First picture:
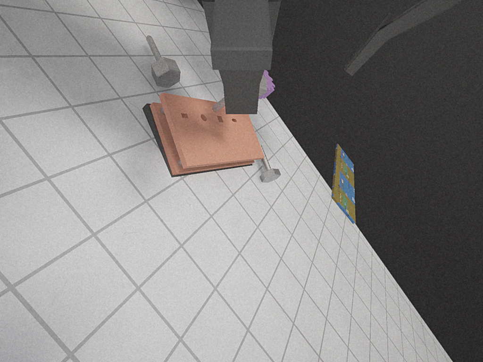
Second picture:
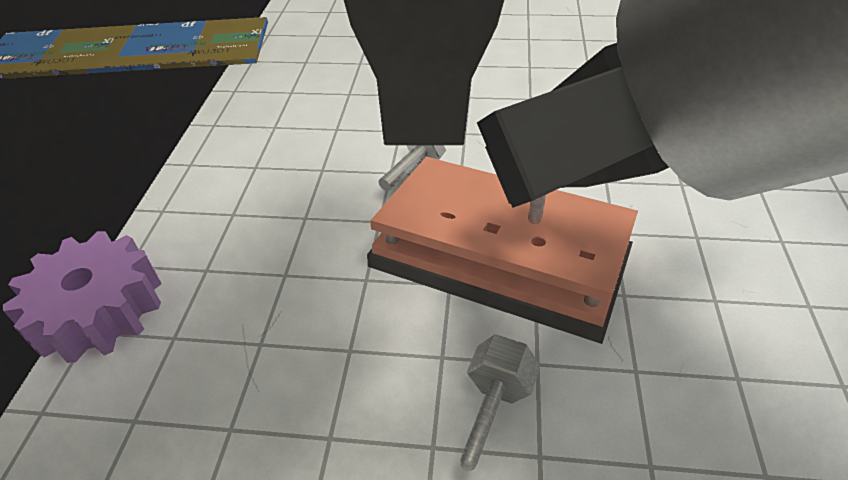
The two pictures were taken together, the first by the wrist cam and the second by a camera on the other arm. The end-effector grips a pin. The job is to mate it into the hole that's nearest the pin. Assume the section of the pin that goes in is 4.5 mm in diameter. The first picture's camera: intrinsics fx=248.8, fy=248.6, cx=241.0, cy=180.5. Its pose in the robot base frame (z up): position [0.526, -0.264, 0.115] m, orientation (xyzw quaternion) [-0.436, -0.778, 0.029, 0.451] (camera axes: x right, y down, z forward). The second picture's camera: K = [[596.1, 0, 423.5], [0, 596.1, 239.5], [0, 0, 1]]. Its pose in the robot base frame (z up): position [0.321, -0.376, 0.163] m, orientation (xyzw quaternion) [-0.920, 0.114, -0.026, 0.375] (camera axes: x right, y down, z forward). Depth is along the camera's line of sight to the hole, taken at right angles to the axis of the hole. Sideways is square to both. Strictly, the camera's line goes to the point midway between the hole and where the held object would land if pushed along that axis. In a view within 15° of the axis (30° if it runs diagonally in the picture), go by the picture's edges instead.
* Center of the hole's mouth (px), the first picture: (203, 117)
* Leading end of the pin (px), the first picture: (213, 110)
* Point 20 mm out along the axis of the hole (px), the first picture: (224, 102)
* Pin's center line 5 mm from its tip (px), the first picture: (218, 106)
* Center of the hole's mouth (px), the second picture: (538, 241)
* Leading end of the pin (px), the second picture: (534, 222)
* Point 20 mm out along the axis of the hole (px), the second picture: (546, 191)
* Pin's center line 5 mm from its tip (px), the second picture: (536, 210)
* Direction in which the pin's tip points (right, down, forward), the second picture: [-0.01, 0.77, 0.64]
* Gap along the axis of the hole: 8.0 mm
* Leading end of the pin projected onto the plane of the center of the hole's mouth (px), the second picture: (530, 241)
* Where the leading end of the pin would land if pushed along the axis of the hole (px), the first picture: (205, 116)
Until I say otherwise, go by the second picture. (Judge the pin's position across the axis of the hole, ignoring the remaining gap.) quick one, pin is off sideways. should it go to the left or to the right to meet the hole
to the right
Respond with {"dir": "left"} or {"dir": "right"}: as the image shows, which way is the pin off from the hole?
{"dir": "left"}
